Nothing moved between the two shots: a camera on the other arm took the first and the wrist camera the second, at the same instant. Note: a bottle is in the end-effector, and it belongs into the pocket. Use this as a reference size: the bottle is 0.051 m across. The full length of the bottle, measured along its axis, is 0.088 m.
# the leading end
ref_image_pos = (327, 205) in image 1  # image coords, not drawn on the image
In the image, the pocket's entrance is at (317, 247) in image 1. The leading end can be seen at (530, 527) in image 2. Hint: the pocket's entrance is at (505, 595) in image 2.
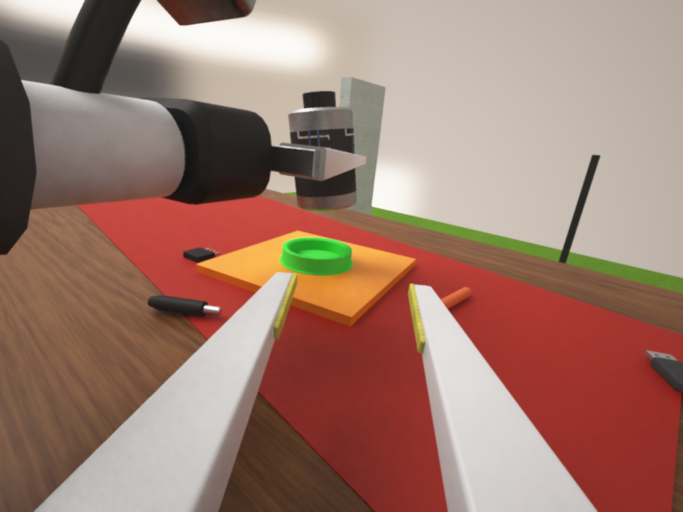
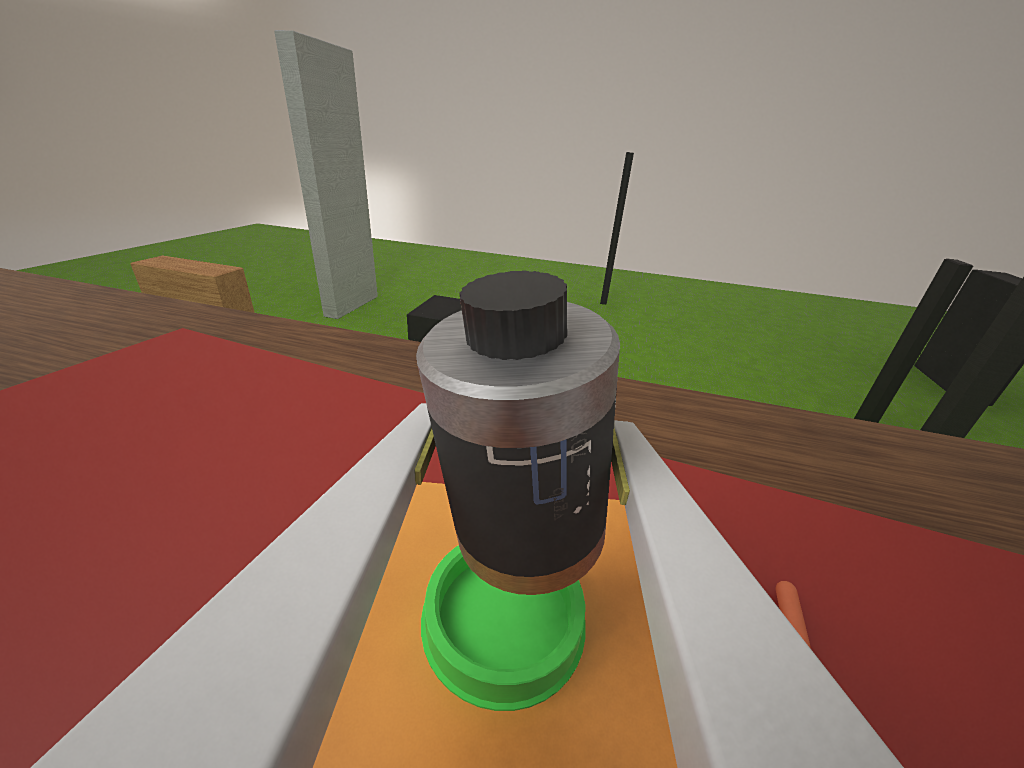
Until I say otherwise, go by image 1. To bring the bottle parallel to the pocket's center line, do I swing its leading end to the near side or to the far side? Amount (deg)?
0 degrees
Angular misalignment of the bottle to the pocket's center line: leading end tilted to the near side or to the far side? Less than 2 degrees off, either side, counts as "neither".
neither
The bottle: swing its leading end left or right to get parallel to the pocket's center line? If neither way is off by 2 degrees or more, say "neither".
Left
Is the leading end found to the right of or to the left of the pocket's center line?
Right
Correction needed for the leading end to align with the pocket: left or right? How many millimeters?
6.0 mm left
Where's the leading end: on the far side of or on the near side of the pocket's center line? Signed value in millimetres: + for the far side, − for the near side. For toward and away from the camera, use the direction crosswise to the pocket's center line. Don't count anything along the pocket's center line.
-3.2
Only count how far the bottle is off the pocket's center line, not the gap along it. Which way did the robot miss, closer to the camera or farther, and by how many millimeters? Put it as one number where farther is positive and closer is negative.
-3.2 mm
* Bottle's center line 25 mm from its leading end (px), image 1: (325, 175)
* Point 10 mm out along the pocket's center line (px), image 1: (318, 236)
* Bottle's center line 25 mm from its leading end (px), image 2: (527, 477)
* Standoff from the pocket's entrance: 39.5 mm
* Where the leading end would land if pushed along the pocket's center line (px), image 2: (522, 596)
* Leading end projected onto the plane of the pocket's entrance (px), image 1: (324, 248)
